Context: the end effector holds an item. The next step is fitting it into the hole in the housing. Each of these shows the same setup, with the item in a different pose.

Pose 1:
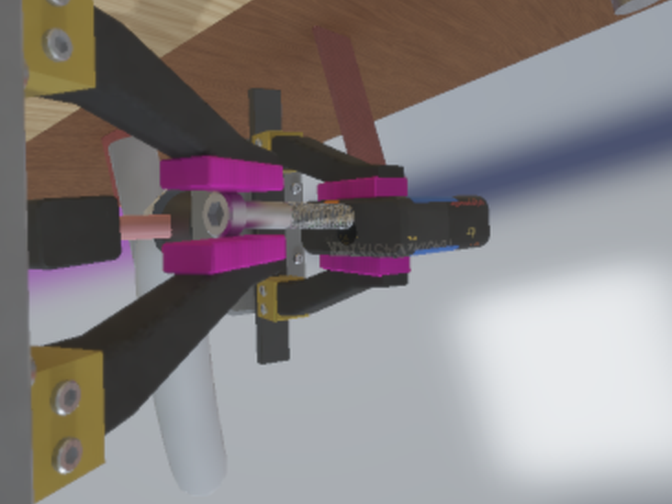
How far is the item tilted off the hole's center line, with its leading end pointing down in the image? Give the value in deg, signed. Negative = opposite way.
2
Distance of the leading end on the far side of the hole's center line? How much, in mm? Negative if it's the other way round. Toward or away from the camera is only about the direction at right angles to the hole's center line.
-0.5
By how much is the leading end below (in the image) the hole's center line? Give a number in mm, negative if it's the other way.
-4.9
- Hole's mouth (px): [346, 231]
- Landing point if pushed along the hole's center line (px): [346, 216]

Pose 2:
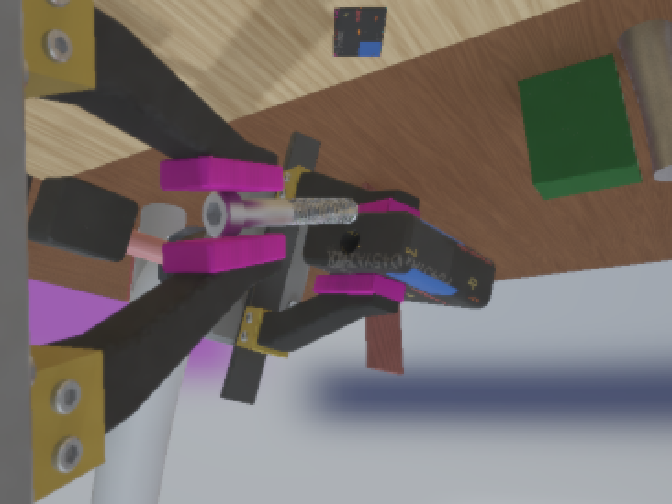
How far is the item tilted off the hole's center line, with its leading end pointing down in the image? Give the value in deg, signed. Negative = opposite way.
-20
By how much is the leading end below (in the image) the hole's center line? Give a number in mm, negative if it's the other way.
-9.0
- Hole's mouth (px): [349, 241]
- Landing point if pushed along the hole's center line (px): [358, 214]

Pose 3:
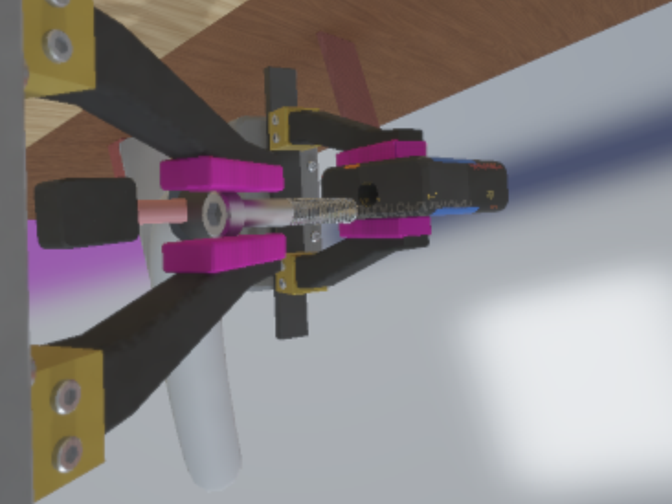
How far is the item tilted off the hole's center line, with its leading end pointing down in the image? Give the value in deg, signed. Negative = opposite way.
0
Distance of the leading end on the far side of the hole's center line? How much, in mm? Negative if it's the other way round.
1.3
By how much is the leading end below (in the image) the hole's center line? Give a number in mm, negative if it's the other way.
5.0
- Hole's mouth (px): [367, 194]
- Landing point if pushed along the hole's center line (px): [364, 209]

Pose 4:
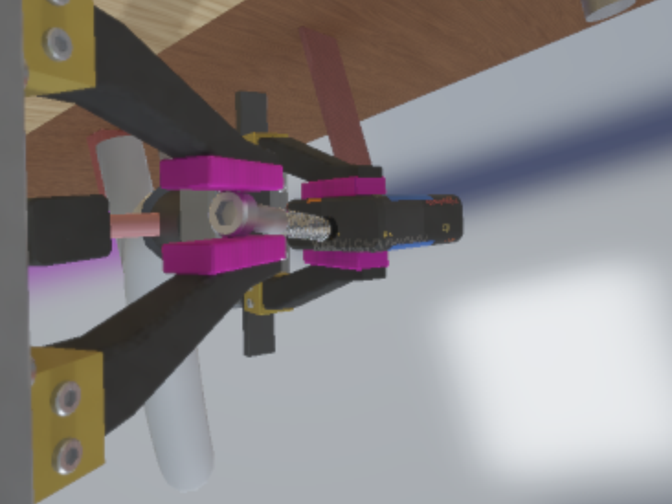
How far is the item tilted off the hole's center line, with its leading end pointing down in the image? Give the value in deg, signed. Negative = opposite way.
6
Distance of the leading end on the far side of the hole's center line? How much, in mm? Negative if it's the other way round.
-2.7
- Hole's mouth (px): [328, 228]
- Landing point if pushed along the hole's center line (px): [334, 228]

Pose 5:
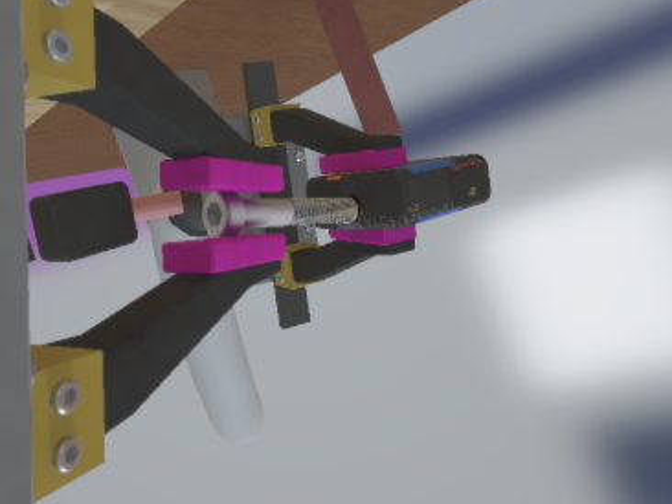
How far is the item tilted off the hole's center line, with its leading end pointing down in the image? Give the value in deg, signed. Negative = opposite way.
8
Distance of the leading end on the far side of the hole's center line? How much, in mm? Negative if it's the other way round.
-4.8
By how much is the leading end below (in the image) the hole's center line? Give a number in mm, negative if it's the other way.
1.1
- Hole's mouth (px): [351, 206]
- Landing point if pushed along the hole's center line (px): [362, 206]

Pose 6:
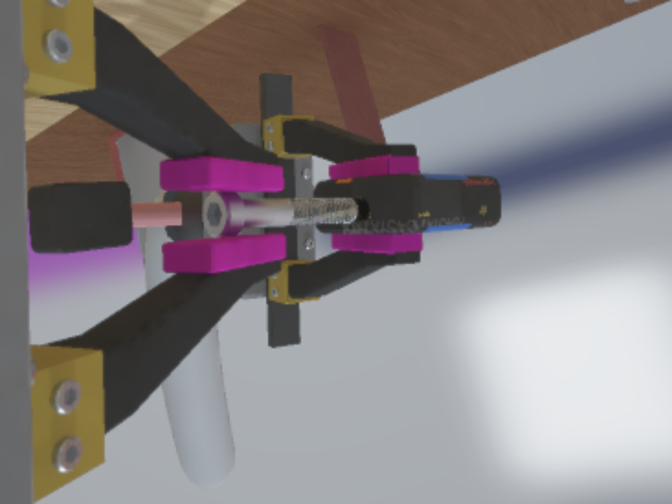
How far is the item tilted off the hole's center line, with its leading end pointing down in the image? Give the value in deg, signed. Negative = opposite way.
0
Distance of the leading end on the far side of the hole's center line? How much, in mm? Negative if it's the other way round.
0.0
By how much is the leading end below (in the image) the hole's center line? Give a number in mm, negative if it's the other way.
0.0
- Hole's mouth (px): [359, 209]
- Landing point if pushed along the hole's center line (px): [359, 209]
